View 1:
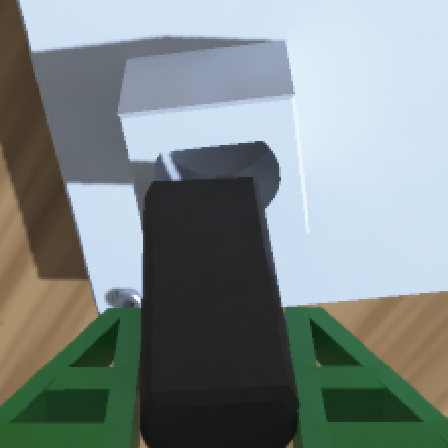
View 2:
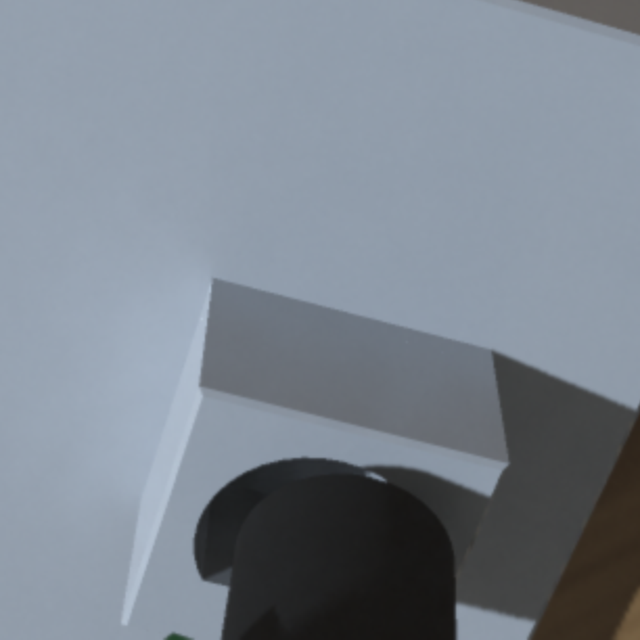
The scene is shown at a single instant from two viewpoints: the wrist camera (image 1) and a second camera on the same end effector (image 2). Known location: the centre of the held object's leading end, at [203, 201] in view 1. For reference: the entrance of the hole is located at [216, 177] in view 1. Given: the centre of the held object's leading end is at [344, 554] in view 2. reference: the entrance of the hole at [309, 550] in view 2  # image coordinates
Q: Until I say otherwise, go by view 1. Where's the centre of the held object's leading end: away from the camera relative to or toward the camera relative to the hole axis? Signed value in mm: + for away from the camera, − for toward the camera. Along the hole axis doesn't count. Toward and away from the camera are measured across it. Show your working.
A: View 1: tip at [203, 201], hole at [216, 177]
View 2: tip at [344, 554], hole at [309, 550]
Let g be the gap along the axis, d the offset away from view 1's camera, and s the offset to the right in view 1
s ≈ -1.7 mm
In view 1 it looks 2.9 mm out along the axis: 0.62 g + 0.78 d + 0.01 s = 2.9
In view 2 it looks 0.2 mm out along the axis: 0.67 g - 0.68 d - 0.29 s = 0.2
Solving: g = 1.9 mm, d = 2.3 mm
So: 2.3
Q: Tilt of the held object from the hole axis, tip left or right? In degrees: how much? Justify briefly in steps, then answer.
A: Tip at [203, 201]
30 mm back along its center line: [219, 416]
If it were straight, that would be at [202, 418]
The difference has a component of 17.8 px right
At about 10.84 px/mm, that's 17.8 / 10.84 = 1.6 mm
Its tail end leans asin(1.6 / 30) = 3° that way, so its tip points left
So: left, 3 degrees
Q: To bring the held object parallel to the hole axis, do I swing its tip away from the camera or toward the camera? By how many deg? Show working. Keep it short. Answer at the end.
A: If it were straight, the held object would be seen about 40° from end-on
It's seen about 40° from end-on
Its tail end leans 40 - 40 = 0°
So: 0 degrees
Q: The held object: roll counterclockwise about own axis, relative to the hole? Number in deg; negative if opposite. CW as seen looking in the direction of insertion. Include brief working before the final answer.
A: Across its tip, its midline runs from [151, 204] to [255, 199]
Matched to the hole, that would run from [151, 209] to [255, 194]
So it's rolled about 7° clockwise
So: -7
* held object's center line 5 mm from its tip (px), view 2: [341, 607]
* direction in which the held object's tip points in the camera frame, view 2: [0.06, -0.41, 0.91]
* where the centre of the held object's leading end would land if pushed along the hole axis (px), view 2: [344, 535]
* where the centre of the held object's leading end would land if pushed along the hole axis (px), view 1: [203, 192]
